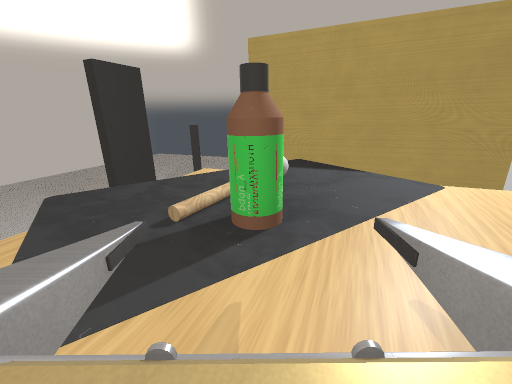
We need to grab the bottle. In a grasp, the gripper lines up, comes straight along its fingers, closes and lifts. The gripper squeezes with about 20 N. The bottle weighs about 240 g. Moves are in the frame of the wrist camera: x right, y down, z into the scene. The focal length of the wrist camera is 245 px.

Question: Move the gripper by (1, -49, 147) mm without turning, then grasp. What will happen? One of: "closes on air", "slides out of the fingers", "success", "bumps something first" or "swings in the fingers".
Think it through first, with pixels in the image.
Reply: Open fingertips: (209, 160) and (307, 158)
Their height above the table: 68 mm
Way in: clear.
The fingers overlap it by 28 mm from their tips.
Width at the pads: 56 mm
Once gripped, the pads press on it about 5° from head-on.
Weight: about 240 g
Center of mass: (255, 161)
The pads can hold that.
Answer: success

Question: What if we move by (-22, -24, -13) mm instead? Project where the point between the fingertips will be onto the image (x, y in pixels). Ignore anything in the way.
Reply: (207, 170)

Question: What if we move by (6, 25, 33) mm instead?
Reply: (269, 260)
